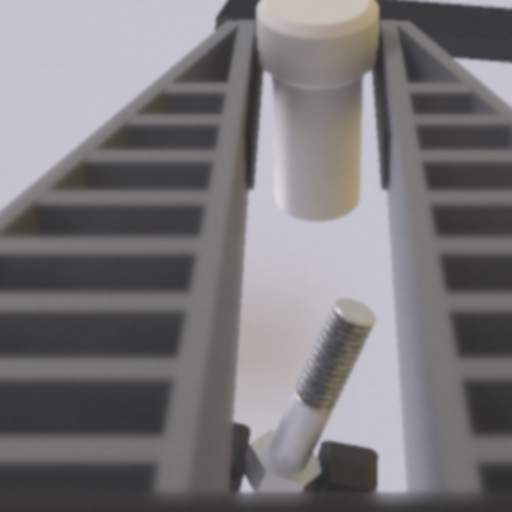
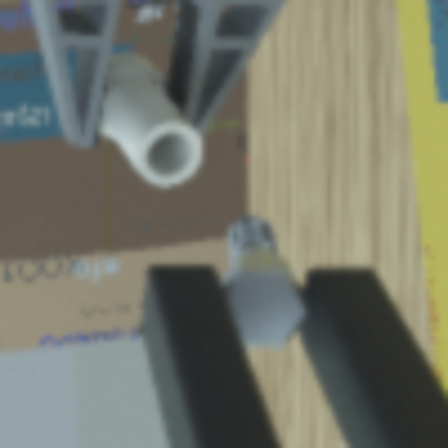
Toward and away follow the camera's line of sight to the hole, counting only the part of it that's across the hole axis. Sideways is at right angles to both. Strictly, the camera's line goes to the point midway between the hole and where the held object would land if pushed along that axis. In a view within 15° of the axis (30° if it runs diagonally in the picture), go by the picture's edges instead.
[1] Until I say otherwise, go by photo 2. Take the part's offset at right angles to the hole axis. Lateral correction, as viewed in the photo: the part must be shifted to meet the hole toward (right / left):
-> Left
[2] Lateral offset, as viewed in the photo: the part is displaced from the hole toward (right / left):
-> Right
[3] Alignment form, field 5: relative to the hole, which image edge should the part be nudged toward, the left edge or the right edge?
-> Left edge
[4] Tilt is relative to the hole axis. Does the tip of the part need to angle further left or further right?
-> Further left
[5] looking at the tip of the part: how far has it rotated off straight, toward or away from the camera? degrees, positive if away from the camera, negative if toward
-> +23°
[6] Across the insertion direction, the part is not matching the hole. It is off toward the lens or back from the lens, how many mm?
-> Back from the lens, 5.1 mm.
